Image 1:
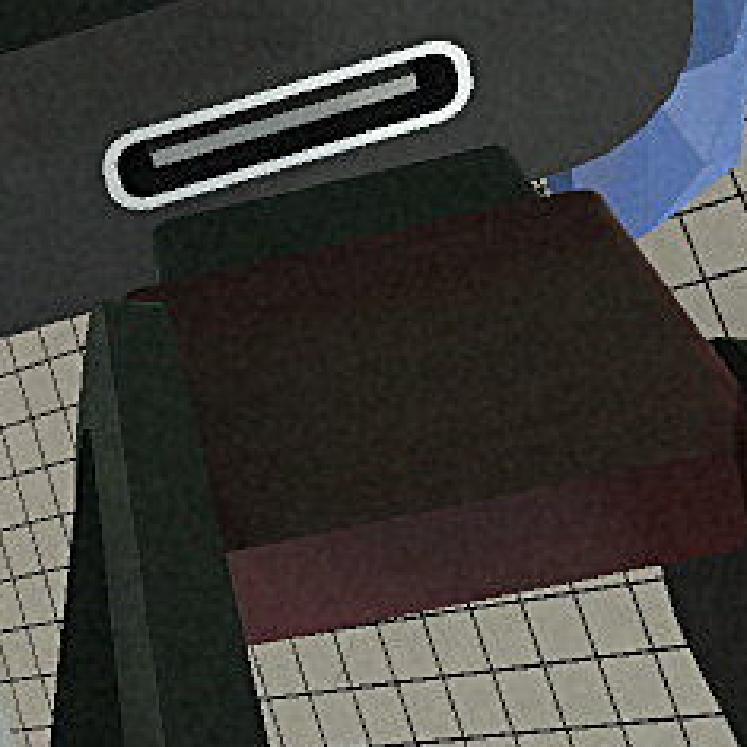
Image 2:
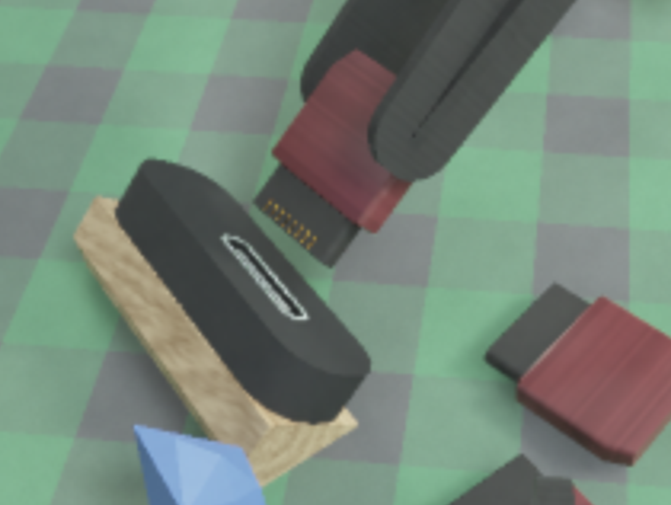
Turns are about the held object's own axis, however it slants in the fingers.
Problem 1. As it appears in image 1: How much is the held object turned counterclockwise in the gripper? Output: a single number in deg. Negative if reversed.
+18.4

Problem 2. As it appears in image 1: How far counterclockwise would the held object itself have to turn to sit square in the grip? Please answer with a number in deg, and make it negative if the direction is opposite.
-18.4

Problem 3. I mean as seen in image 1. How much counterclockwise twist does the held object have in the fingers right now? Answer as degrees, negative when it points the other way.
+18.4

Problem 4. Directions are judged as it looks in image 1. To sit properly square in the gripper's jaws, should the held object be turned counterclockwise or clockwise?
clockwise
